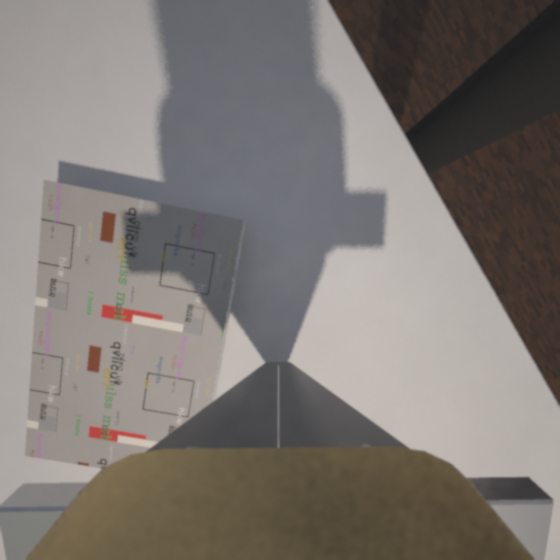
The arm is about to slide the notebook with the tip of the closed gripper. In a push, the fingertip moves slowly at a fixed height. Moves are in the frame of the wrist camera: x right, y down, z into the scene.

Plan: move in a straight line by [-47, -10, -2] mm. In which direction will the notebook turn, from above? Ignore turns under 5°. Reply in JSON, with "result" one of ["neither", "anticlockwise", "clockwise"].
{"result": "neither"}

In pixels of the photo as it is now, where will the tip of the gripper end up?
[182, 353]

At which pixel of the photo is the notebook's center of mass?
[134, 340]

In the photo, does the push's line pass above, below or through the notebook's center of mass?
Through it
